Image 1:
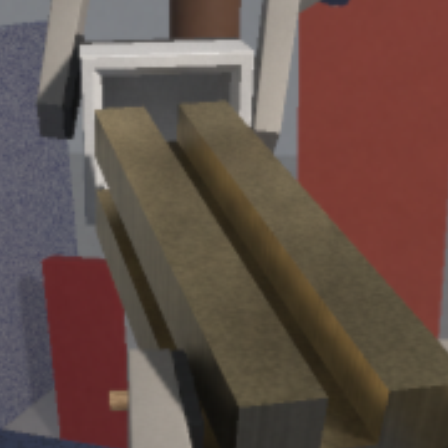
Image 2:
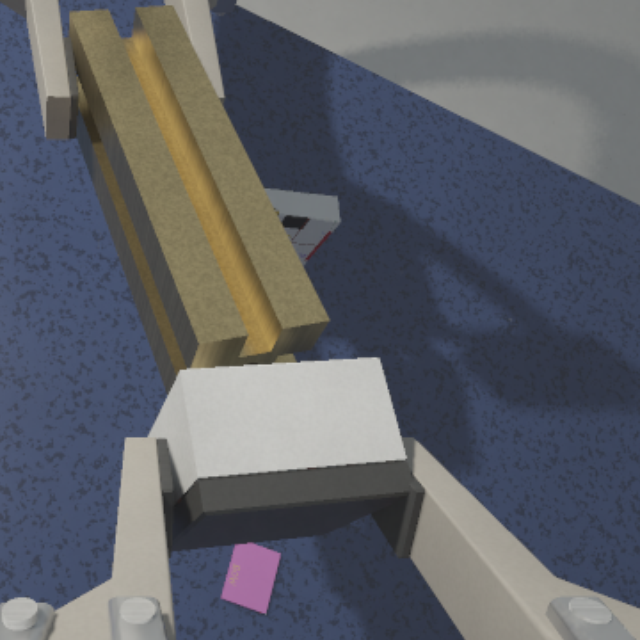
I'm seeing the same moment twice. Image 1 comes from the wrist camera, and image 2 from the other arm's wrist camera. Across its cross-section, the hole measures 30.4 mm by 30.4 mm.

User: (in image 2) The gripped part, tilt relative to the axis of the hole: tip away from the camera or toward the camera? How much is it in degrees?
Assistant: 4.0° toward

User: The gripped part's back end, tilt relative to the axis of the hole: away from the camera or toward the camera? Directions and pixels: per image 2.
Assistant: away

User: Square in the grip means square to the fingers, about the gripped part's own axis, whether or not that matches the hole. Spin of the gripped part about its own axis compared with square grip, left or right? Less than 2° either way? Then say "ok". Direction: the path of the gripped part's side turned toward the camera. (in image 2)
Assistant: ok

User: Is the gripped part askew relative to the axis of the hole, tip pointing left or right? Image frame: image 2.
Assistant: right

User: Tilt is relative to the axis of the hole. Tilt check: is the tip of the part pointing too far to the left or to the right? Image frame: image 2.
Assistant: right

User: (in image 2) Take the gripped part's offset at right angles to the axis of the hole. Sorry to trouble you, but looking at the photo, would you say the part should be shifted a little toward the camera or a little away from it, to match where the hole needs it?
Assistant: toward

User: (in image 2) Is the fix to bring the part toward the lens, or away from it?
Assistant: Toward the lens, 4.8 mm.
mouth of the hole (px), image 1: (166, 141)
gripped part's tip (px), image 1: (159, 169)
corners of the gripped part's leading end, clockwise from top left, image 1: (94, 109), (226, 100), (218, 223), (96, 233)
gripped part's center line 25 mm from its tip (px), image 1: (184, 214)
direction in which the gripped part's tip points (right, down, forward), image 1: [-0.16, -0.56, 0.82]
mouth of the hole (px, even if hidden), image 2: (249, 402)
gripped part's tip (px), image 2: (246, 370)
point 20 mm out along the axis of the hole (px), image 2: (233, 321)
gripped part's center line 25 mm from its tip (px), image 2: (211, 286)
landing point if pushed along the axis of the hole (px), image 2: (254, 408)
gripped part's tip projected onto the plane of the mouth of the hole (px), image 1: (156, 159)

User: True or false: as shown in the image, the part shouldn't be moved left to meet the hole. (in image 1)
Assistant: True

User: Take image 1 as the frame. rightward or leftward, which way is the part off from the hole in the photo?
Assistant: leftward
